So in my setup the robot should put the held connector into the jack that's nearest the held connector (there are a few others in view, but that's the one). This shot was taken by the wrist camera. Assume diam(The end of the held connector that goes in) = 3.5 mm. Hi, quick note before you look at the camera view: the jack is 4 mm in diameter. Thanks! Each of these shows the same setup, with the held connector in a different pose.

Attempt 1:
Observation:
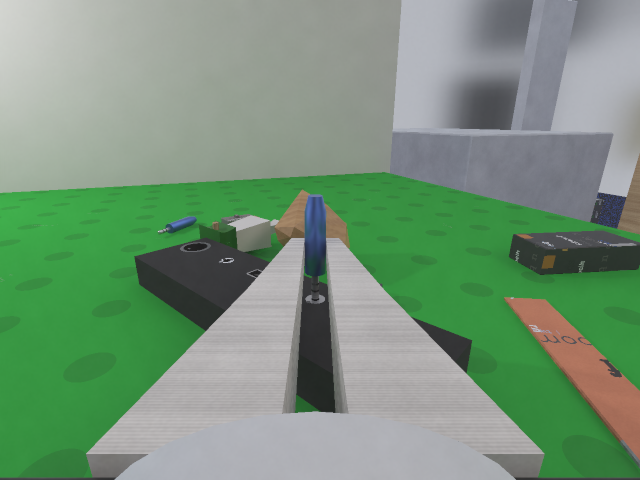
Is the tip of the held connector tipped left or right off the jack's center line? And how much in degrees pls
0°
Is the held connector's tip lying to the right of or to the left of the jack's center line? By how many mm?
0.0 mm
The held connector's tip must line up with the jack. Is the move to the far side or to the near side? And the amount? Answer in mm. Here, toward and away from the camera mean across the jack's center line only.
0.0 mm
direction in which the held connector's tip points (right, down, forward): [0.00, 0.94, 0.33]

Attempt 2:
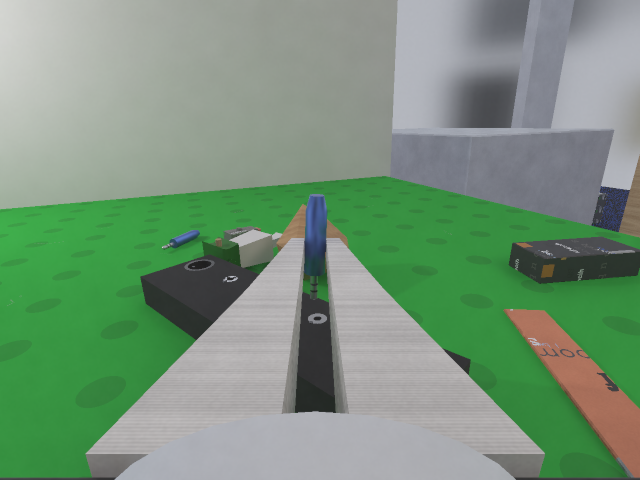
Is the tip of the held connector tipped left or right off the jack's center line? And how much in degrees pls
3° left
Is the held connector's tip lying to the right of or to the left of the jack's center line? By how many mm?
1.6 mm left
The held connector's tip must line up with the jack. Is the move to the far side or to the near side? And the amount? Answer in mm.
1.2 mm to the far side
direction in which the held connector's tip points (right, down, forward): [-0.03, 0.95, 0.30]

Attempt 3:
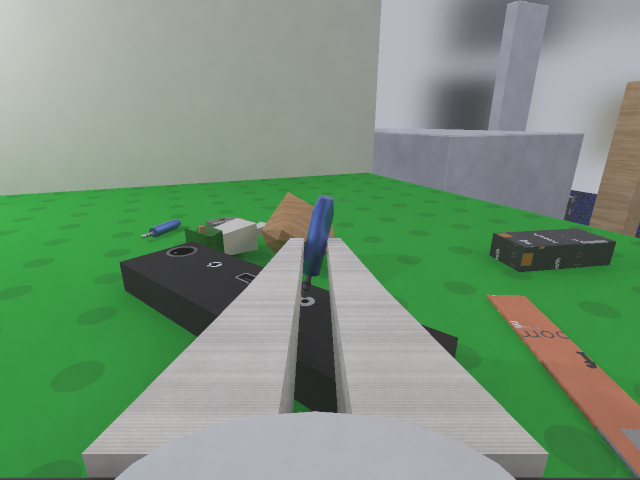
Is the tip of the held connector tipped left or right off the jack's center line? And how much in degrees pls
12° left
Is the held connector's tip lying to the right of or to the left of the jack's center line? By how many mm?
0.4 mm left
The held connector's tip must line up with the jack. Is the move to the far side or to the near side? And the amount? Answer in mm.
0.9 mm to the far side
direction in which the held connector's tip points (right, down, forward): [-0.20, 0.92, 0.35]

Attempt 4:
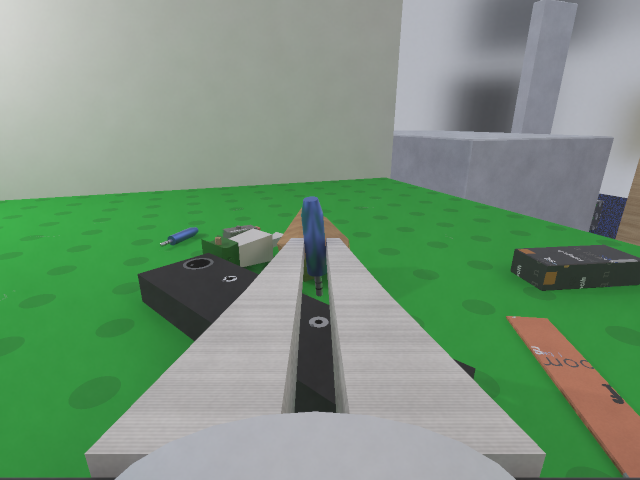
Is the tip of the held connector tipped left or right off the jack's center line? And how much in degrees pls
5° right
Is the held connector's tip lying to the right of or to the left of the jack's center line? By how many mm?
0.4 mm right
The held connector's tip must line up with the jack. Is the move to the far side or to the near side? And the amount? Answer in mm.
6.7 mm to the near side
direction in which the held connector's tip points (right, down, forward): [0.08, 0.89, 0.46]

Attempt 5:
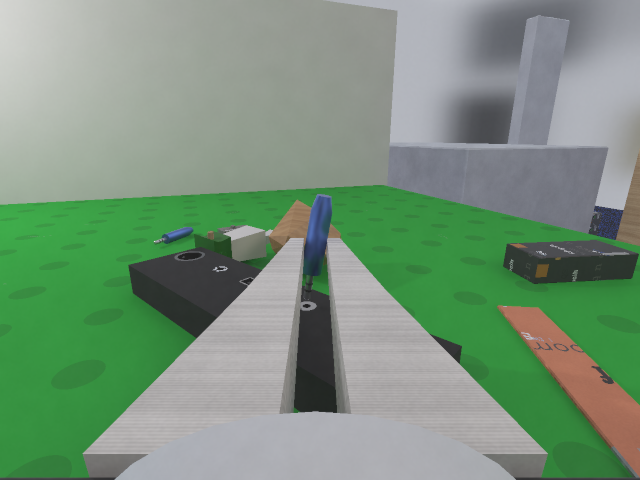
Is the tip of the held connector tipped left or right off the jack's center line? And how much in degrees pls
9° left
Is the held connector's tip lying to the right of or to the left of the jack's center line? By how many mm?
0.0 mm
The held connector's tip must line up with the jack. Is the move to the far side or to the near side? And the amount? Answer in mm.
0.0 mm
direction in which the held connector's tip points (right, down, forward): [-0.16, 0.94, 0.29]

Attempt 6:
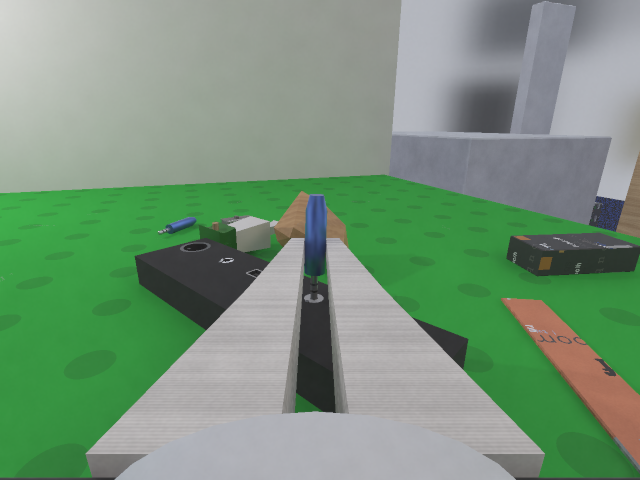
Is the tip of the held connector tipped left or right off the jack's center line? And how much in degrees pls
1° left
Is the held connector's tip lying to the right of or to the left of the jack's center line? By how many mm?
0.1 mm left
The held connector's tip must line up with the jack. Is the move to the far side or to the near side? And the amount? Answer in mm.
2.8 mm to the far side
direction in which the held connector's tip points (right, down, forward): [-0.03, 0.96, 0.29]

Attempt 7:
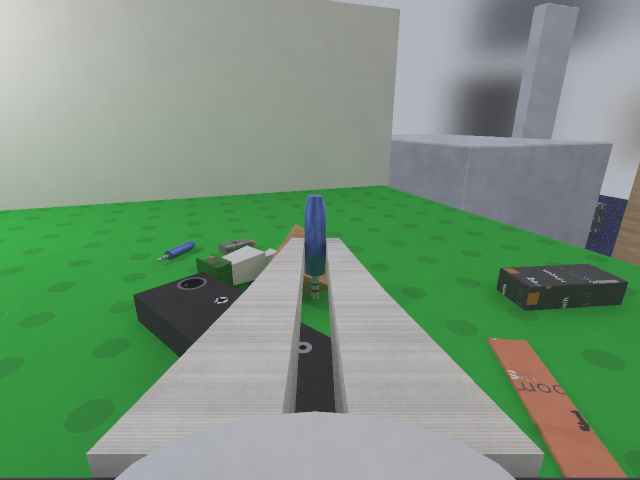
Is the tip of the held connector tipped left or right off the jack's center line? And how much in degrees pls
0°
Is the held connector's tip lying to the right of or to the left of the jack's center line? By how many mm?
6.4 mm right
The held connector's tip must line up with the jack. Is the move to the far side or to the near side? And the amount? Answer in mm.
0.2 mm to the far side
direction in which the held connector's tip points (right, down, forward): [0.00, 0.94, 0.33]

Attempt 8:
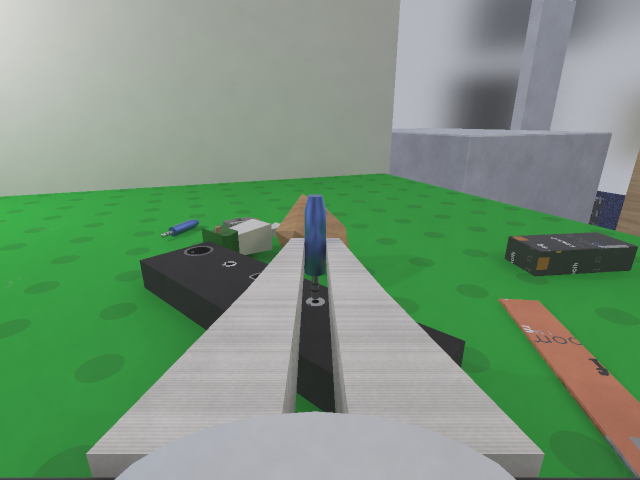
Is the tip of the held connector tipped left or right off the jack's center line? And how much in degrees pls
0°
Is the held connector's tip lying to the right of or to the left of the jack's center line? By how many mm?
0.0 mm
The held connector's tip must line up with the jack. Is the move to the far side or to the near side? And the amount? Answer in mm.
5.4 mm to the far side
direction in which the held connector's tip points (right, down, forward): [0.00, 0.94, 0.33]
